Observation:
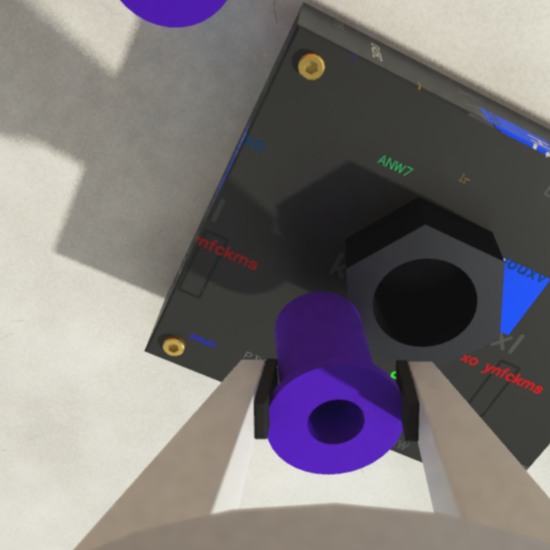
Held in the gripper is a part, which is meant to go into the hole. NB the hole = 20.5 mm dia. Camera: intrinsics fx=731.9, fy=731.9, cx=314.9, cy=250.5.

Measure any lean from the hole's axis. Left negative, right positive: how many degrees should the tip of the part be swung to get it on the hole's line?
8°

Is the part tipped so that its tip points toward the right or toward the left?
Its tip points toward the left.

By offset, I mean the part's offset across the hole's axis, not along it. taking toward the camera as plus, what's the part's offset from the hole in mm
-3.4 mm

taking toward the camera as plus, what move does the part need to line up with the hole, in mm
+3.4 mm
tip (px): (318, 329)
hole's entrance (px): (424, 304)
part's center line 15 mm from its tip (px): (327, 375)
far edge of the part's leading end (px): (321, 363)
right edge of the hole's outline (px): (477, 300)
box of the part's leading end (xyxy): [274, 291, 361, 364]
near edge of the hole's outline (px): (423, 258)
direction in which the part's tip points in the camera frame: [-0.10, -0.47, 0.88]
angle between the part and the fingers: 19°
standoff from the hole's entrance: 1.3 mm
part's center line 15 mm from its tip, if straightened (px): (316, 375)
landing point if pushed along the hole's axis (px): (318, 325)
